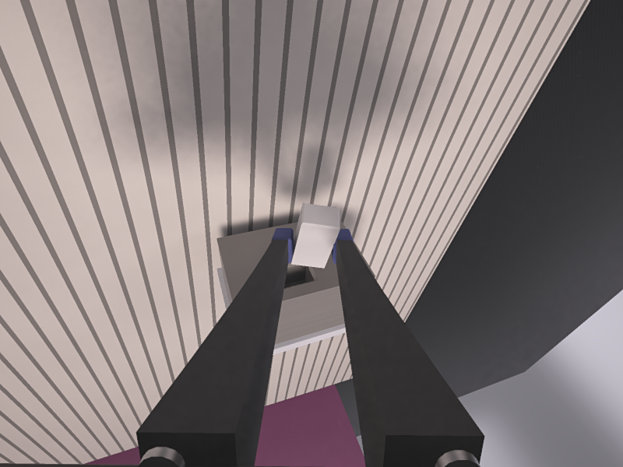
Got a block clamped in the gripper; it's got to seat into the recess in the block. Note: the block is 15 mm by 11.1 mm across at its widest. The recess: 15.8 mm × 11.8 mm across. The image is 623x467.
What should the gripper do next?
Tilt the block's back end 7° to the left and 9° away from the viewer, pivoting on its tip. Twist it 21° anticlockwise, as seen from its back end. Move the block 5.2 mm to the left and 4.9 mm away from the viewer. Then guide it straight in.

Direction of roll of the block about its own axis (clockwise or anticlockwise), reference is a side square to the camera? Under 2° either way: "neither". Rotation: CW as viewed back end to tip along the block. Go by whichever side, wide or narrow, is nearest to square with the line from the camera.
Anticlockwise
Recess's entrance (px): x=295, y=273
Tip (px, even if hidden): x=308, y=256
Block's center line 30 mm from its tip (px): x=321, y=215
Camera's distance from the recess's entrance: 17.9 cm
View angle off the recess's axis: 39°
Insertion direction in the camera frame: [-0.07, 0.71, 0.70]
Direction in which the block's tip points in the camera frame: [-0.18, 0.58, 0.79]
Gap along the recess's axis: 18.9 mm
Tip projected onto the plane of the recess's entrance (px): x=305, y=282
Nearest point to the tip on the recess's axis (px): x=297, y=248
